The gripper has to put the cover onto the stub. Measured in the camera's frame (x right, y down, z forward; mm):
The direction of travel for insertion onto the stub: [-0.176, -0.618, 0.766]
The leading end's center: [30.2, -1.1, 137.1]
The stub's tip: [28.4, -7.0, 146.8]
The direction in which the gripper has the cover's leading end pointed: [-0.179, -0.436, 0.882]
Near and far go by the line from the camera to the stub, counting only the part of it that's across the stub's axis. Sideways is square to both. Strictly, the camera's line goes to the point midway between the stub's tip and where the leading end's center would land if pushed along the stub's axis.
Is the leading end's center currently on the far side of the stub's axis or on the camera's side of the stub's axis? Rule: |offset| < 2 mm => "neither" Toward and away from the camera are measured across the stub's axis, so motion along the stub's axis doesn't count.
neither
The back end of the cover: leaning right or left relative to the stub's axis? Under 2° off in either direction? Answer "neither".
Right
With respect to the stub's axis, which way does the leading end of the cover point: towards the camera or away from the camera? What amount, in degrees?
Away, 11°
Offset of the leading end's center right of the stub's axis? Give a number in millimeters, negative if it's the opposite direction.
0.6
